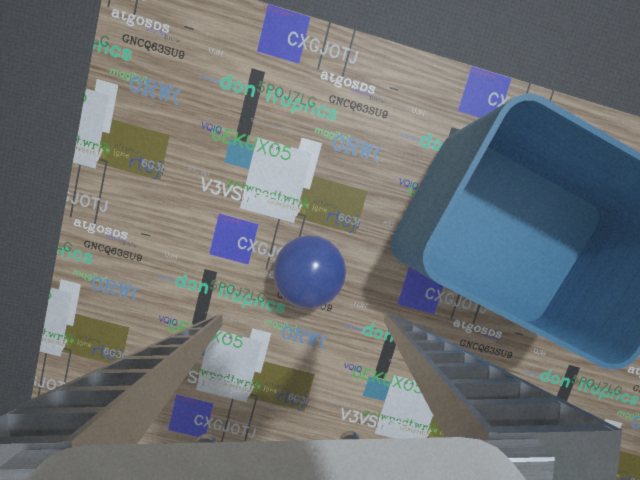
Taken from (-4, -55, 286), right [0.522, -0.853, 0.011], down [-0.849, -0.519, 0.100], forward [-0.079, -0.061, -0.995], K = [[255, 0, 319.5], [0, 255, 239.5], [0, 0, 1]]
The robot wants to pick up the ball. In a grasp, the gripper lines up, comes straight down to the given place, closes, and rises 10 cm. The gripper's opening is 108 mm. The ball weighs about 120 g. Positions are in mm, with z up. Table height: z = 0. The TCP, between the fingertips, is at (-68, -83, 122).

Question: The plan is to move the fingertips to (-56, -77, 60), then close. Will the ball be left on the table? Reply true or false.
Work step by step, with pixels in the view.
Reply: Open fingertips: (248, 277) and (367, 275)
Their height above the table: 60 mm
Way in: clear.
The fingers overlap it by 12 mm from their tips.
They meet a corner or a slope.
That's too steep for friction to hold.
Answer: true
